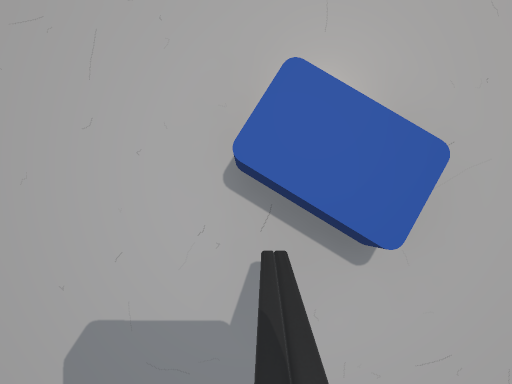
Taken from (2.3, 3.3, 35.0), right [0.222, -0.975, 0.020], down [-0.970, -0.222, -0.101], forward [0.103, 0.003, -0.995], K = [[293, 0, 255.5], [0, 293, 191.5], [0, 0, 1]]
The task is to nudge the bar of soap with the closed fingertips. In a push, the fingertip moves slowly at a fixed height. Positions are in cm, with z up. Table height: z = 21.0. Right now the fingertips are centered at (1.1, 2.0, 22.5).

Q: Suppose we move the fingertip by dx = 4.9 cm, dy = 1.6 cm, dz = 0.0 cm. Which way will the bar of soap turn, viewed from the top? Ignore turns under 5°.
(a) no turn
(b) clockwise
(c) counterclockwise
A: b

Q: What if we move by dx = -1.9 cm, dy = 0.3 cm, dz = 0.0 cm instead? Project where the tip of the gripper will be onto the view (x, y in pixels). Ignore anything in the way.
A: (257, 301)

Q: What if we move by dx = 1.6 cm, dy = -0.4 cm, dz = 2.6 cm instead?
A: (300, 220)

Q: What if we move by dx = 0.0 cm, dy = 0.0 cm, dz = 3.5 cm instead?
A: (283, 270)
